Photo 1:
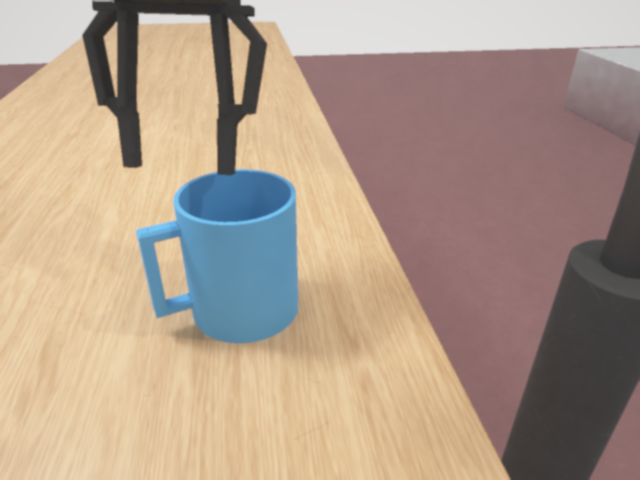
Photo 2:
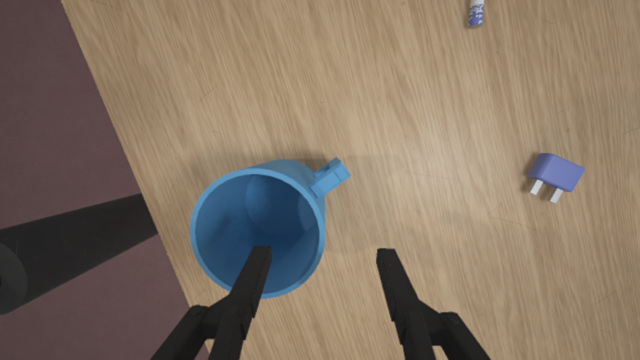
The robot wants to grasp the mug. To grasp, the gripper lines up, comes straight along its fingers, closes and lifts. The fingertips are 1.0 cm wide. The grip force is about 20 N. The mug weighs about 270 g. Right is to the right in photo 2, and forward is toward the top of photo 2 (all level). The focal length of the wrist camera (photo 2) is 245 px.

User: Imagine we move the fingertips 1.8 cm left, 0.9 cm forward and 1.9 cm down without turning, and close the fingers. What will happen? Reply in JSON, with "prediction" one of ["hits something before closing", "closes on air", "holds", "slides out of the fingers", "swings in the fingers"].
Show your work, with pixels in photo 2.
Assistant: Open fingertips: (250, 226) and (343, 228)
Their height above the table: 9.8 cm
Way in: clear.
The fingers overlap it by 0.7 cm from their tips.
Width at the pads: 0.3 cm
Once gripped, the pads press on it head-on.
Weight: about 270 g
Center of mass: (281, 207)
The pads can hold that.
Answer: {"prediction": "holds"}

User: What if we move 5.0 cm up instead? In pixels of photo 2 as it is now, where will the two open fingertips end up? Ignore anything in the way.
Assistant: (243, 309) and (403, 313)

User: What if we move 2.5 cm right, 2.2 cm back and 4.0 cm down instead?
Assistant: (317, 257) and (398, 259)
